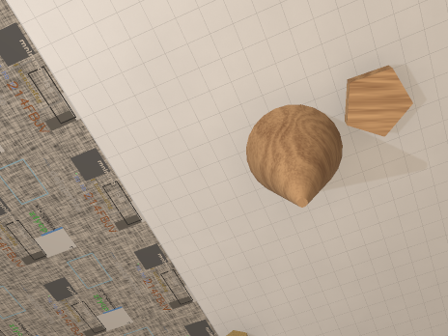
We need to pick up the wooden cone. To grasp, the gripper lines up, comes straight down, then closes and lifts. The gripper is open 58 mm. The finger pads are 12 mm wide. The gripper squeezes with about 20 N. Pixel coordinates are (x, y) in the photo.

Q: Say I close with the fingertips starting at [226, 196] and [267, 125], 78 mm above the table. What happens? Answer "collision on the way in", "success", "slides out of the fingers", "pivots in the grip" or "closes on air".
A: closes on air
